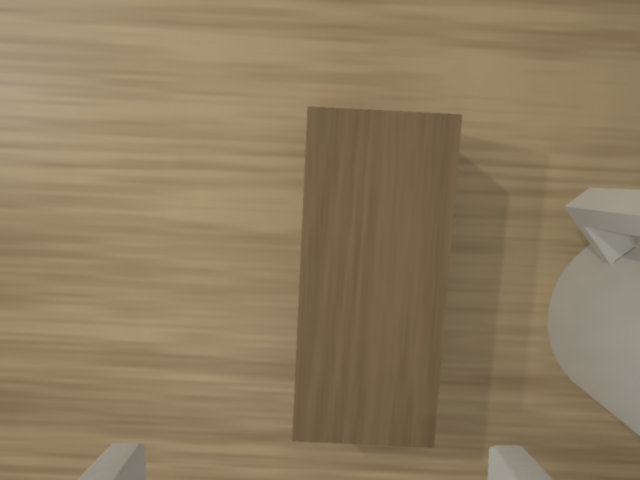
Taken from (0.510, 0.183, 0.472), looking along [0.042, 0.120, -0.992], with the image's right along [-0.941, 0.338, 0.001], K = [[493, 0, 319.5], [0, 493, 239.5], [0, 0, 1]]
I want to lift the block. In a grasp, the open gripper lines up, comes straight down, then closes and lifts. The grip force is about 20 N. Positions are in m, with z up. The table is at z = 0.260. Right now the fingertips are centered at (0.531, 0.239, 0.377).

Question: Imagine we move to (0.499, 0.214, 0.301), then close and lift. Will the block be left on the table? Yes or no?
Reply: No

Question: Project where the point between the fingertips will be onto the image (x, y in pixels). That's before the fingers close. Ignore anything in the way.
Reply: (378, 249)

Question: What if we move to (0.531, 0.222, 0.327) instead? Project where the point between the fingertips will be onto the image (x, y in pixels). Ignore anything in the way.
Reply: (298, 321)

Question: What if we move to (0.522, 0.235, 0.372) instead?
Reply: (347, 426)

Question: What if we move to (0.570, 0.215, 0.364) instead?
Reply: (122, 394)

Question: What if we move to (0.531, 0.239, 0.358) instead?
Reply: (317, 422)

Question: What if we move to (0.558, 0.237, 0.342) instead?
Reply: (221, 419)

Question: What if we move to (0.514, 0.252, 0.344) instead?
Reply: (391, 418)

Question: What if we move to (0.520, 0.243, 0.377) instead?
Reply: (371, 467)
